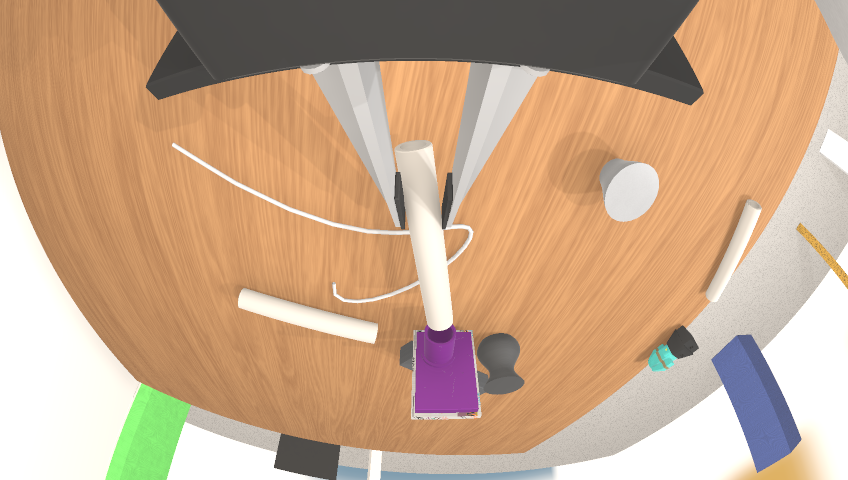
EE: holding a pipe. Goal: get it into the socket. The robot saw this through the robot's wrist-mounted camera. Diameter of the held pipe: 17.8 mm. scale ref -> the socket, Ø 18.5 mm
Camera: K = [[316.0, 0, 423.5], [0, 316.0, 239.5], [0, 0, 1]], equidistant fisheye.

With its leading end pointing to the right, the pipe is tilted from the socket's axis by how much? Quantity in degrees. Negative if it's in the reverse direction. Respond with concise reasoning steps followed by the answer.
Leading end at (440, 320)
50 mm back along its center line: (431, 263)
If it were straight, that would be at (444, 266)
The difference has a component of 12.9 px to the left
At about 1.76 px/mm, that's 12.9 / 1.76 = 7.3 mm
Its back end leans asin(7.3 / 50) = 8° that way, so its leading end points to the right
Answer: 8
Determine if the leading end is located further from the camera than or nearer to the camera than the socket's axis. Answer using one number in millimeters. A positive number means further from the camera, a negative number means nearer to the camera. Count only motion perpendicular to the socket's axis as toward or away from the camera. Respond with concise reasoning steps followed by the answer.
Leading end at (440, 320), socket at (440, 331)
Gap along the axis ≈ 17.8 mm
Pushed straight in, it lands at (438, 335)
Its miss has a component of 3.9 px nearer to the camera
Scale that way ≈ 1.11 px/mm
Offset = 3.9 / 1.11 = 3.5 mm
Answer: -3.5
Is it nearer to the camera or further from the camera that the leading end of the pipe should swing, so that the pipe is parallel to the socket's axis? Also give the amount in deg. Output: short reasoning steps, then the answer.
Leading end at (440, 320)
50 mm back along its center line: (431, 263)
If it were straight, that would be at (444, 266)
The difference has a component of 2.6 px further from the camera
At about 1.18 px/mm, that's 2.6 / 1.18 = 2.2 mm
Its back end leans asin(2.2 / 50) = 3° that way, so its leading end points nearer to the camera
Answer: 3 degrees further
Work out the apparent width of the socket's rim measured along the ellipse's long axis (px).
25
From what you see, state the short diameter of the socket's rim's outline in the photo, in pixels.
20
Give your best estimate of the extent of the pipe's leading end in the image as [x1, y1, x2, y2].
[427, 311, 453, 330]
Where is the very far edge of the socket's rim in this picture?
(441, 321)
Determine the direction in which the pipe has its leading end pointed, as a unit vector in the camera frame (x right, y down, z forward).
[0.13, 0.82, 0.56]
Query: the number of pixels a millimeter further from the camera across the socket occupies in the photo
1.1
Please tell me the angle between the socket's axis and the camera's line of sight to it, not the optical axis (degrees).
36
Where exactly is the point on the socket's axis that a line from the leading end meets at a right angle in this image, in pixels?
(441, 316)
